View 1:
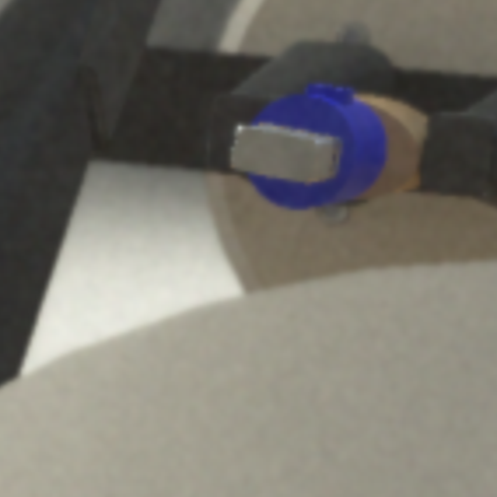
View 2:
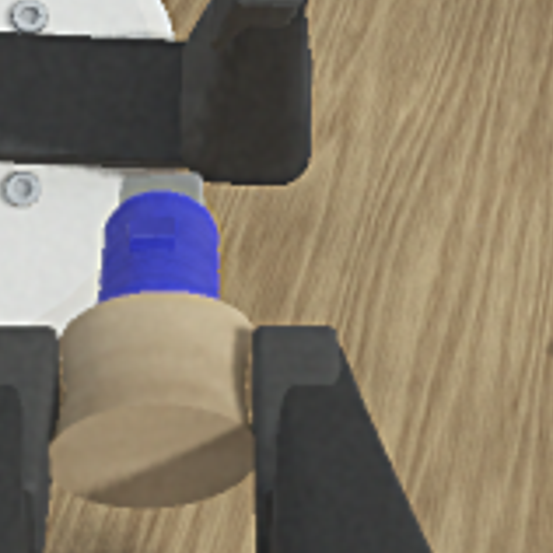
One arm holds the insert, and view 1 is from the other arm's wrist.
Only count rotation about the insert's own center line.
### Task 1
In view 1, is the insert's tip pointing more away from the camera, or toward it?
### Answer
Toward
